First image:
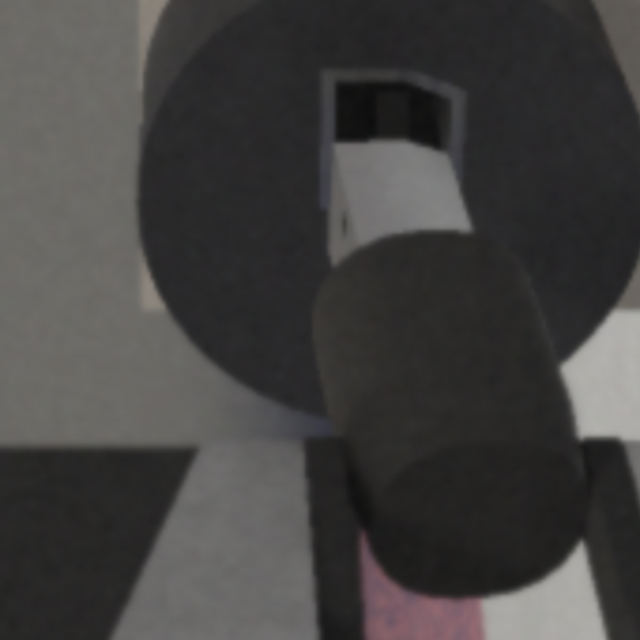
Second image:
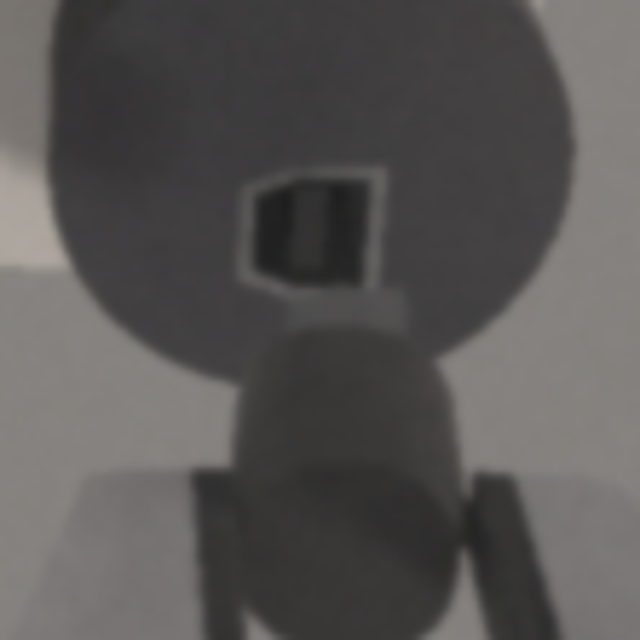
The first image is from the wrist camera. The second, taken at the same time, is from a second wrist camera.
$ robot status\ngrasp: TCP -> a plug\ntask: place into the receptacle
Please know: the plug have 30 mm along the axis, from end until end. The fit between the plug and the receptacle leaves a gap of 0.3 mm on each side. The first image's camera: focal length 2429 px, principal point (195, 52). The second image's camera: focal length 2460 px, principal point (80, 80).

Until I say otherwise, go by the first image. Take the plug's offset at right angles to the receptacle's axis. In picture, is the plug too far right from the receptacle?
No
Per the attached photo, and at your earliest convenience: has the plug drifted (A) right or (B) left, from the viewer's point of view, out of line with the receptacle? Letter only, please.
B
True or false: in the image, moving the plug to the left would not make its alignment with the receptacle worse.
False
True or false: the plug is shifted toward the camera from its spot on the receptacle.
True
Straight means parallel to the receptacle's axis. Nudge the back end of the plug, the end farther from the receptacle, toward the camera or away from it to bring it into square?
Toward the camera
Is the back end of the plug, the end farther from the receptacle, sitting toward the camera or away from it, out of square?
Away from it
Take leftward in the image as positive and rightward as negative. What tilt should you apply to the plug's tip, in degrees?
-4°
